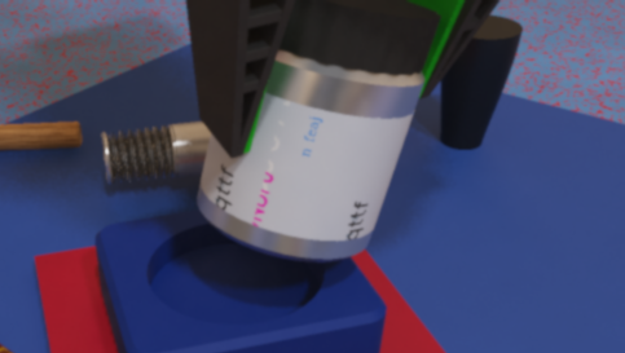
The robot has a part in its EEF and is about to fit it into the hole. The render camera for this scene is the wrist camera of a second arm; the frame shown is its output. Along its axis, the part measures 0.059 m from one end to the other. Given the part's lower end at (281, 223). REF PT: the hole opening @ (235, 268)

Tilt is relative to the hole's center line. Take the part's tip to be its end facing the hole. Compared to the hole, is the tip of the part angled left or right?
Left.

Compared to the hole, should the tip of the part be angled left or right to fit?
Right.

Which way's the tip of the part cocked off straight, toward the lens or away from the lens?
Toward

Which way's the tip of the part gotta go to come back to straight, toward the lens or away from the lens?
Away

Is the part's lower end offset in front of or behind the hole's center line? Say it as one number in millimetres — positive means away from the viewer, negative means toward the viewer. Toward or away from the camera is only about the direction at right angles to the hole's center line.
+3.3

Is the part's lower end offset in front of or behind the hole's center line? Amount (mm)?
Behind, 3.3 mm
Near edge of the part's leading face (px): (285, 258)
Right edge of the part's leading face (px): (358, 240)
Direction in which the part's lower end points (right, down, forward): [-0.19, 0.85, 0.49]
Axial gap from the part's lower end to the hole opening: 12.6 mm
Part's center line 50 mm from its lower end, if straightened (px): (290, 35)
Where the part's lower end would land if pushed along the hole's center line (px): (279, 262)
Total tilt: 15.4°
